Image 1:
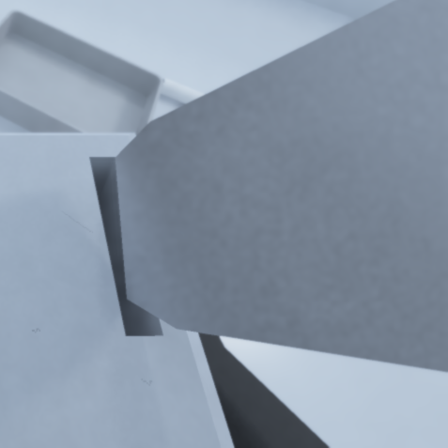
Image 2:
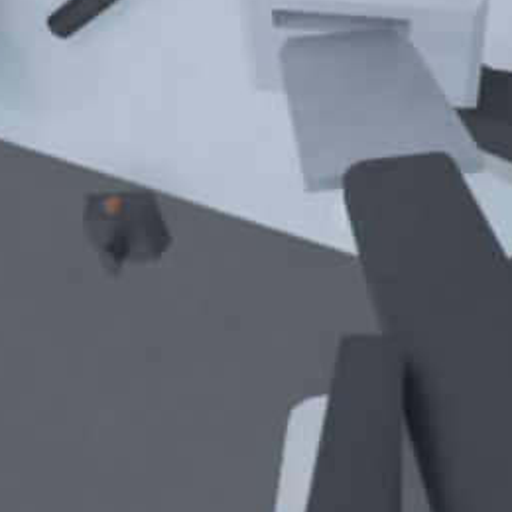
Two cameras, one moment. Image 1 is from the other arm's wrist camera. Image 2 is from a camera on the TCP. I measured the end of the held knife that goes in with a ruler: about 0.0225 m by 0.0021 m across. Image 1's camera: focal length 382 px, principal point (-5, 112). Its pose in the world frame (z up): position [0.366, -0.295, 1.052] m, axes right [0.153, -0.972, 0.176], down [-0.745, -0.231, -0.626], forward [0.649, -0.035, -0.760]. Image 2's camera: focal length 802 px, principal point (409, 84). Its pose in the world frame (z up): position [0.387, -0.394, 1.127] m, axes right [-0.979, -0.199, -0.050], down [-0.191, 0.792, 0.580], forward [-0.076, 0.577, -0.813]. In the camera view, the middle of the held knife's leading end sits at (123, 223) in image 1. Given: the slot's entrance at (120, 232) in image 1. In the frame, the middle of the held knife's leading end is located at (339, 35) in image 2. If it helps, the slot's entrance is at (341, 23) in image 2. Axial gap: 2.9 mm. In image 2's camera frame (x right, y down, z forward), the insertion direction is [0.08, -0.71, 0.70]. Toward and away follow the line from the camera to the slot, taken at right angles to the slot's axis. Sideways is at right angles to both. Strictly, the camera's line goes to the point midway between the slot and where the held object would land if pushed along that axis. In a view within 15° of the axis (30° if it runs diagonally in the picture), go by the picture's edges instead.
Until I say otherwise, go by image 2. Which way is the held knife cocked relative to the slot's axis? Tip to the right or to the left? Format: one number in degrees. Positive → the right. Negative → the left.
-13
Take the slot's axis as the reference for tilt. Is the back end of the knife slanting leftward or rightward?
It slants rightward.
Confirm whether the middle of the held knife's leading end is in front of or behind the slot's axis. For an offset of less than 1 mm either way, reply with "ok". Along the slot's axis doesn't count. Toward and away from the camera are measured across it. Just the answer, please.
ok
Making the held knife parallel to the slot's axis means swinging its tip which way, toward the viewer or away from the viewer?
Toward
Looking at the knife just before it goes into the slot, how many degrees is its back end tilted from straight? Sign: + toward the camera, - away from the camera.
+24°
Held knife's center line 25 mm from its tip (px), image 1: (338, 184)
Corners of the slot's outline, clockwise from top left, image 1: (89, 156), (116, 156), (163, 335), (125, 336)
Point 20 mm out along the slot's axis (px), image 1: (173, 146)
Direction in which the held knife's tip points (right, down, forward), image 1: [-0.35, 0.37, 0.86]
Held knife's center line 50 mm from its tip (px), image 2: (400, 184)
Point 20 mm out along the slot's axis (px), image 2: (323, 104)
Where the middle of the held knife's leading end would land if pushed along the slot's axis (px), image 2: (341, 24)
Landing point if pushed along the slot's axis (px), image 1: (118, 232)
